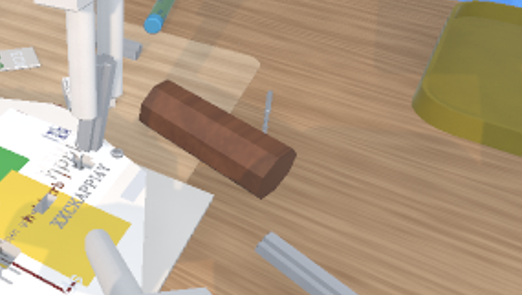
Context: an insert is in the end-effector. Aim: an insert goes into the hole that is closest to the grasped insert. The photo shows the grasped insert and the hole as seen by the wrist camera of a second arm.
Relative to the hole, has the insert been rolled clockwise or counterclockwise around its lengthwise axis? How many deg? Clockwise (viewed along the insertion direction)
Unclear from this view: somewhere between 16.0 deg clockwise and 13.0 deg counterclockwise. A closer look or another angle would help.

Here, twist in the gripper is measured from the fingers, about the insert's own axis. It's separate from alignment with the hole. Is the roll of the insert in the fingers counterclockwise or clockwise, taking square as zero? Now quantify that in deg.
Hard to tell from this view: somewhere between 15.0 deg clockwise and 14.0 deg counterclockwise. I'd look again from closer, or from another side.

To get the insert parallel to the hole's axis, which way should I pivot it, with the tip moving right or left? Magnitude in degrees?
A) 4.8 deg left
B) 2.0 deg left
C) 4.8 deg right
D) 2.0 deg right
D

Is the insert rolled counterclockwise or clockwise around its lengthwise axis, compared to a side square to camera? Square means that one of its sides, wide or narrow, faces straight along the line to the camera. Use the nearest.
Clockwise

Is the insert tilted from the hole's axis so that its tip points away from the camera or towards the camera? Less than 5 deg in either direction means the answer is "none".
none

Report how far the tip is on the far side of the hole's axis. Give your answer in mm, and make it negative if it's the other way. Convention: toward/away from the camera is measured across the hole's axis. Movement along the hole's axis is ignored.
-0.9

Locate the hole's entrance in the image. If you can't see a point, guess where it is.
(82, 160)

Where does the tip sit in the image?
(88, 145)

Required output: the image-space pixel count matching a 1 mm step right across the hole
2.1

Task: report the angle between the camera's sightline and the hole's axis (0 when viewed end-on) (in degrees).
48.8 deg

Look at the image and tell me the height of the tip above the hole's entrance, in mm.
10.7 mm

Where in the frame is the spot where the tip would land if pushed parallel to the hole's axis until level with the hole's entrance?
(87, 162)

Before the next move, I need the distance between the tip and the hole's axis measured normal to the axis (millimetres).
2.4 mm
